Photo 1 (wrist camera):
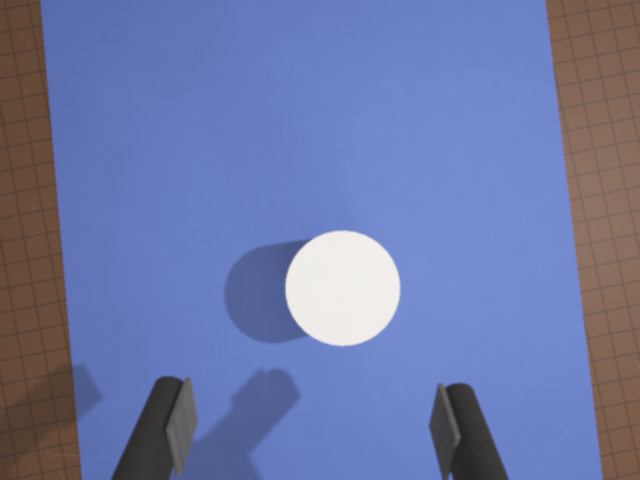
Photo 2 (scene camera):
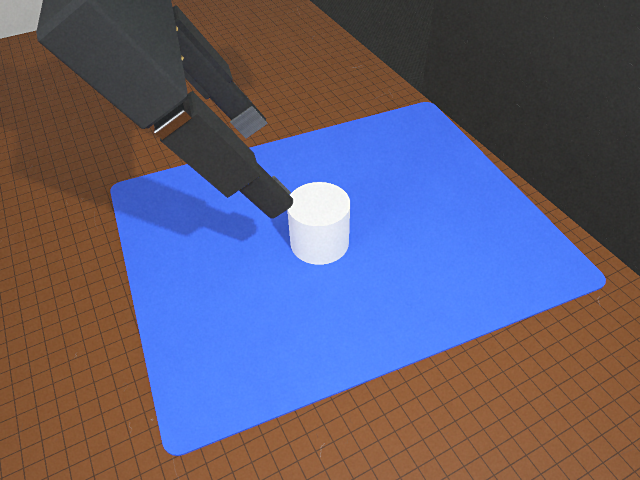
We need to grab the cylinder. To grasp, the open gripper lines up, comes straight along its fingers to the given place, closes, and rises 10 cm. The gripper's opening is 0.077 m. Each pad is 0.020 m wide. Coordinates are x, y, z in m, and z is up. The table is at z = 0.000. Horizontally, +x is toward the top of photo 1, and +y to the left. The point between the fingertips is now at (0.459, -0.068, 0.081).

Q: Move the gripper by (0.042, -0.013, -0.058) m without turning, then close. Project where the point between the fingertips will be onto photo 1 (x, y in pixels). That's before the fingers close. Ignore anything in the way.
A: (343, 265)

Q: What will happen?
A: It's held firmly, and lifts cleanly.
